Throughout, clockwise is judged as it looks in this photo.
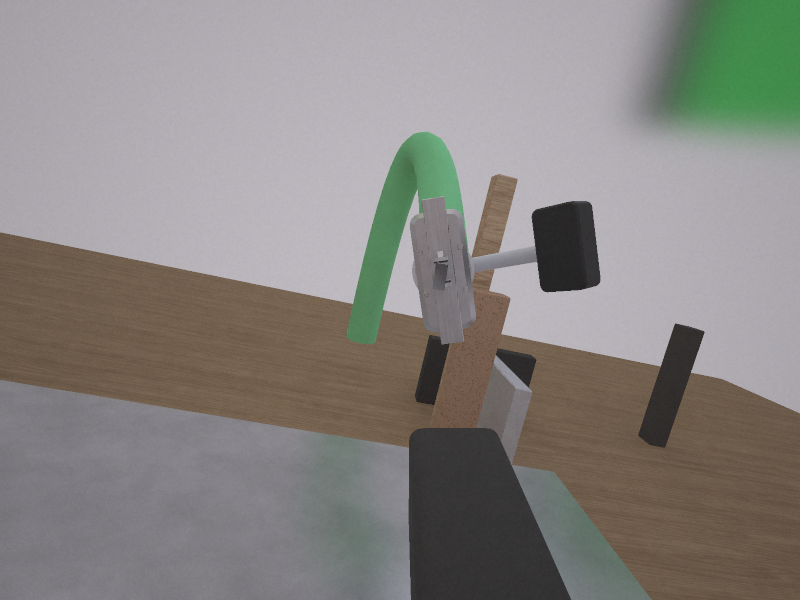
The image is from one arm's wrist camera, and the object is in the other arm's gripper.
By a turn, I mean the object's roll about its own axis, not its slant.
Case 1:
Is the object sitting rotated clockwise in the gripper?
yes
